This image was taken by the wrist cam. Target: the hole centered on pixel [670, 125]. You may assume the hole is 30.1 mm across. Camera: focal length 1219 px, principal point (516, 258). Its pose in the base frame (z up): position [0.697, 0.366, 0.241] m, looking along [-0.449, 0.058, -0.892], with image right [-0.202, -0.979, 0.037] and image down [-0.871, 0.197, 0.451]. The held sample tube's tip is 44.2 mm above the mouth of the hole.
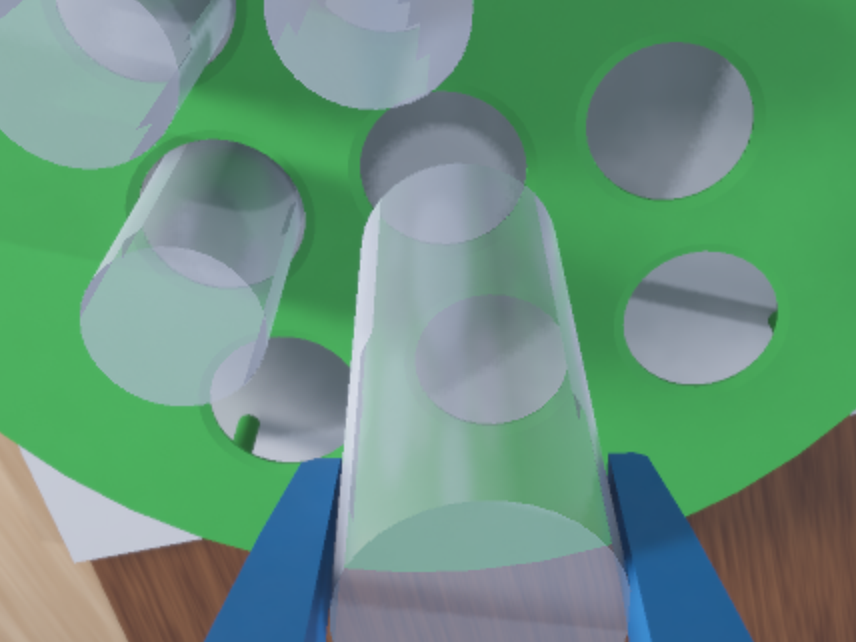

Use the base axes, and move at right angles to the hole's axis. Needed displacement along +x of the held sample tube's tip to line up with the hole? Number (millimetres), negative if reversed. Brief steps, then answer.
Move right ≈ 36.9 mm, along [0.01, -1.00, 0.00]
Move to the far side ≈ 5.9 mm, along [-1.00, -0.01, 0.00]
x: 36.9 × 0.01 + 5.9 × -1.0 = -5.5 mm
So: -5.5

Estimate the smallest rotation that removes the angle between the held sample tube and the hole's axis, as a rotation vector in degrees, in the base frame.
[-1, 2, 0]

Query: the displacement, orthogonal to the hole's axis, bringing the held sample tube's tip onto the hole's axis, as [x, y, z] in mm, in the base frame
[-5.7, -37.0, 0.0]

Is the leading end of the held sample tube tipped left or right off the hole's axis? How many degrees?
left, 1°

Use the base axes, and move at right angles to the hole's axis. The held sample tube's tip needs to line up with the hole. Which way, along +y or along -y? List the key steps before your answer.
Move right ≈ 36.9 mm, along [0.01, -1.00, 0.00]
Move to the far side ≈ 5.9 mm, along [-1.00, -0.01, 0.00]
y: 36.9 × -1.0 + 5.9 × -0.01 = -37.0 mm
So: -y

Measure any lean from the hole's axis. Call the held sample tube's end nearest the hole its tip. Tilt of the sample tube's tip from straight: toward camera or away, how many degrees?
Toward, 2°

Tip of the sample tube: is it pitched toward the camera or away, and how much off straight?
Toward, 2°
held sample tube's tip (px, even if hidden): (459, 249)
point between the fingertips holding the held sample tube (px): (475, 467)
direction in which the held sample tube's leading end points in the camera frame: [-0.07, -0.48, 0.88]
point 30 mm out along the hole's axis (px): (699, 193)
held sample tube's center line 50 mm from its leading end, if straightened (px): (457, 453)
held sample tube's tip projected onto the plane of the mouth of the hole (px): (460, 138)
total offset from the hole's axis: 37.4 mm
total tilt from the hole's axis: 3°
